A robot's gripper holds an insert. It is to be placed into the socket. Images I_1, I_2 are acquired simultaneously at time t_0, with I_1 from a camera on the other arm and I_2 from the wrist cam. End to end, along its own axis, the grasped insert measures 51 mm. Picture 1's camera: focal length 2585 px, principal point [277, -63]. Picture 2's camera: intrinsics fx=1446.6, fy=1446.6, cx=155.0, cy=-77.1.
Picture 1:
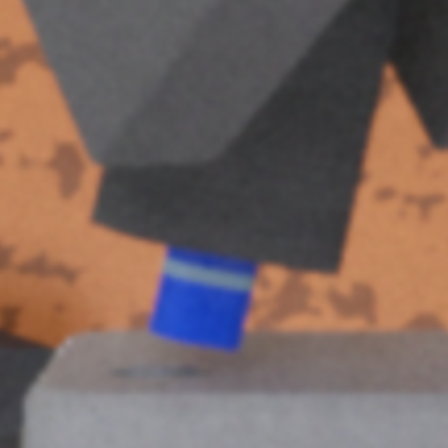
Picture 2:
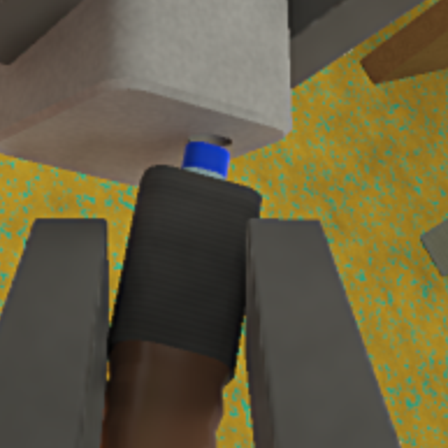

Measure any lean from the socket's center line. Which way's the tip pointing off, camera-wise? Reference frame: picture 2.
Away from the camera.
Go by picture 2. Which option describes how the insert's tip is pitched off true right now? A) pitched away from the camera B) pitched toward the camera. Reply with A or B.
A
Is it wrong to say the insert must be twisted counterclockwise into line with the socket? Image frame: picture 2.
Yes
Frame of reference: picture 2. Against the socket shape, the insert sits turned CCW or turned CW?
CCW
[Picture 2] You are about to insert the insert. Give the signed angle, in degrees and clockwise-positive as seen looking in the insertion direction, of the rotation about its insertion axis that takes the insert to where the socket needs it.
+26°
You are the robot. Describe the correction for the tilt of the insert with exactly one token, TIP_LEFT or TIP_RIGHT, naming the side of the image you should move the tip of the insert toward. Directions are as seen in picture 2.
TIP_LEFT
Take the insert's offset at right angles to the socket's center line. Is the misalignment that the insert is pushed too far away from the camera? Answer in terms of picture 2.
No
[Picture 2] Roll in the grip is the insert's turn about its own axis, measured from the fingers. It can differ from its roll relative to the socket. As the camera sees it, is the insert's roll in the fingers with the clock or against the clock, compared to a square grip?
with the clock
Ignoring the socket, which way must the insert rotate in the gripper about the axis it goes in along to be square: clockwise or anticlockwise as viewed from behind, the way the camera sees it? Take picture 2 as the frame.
anticlockwise
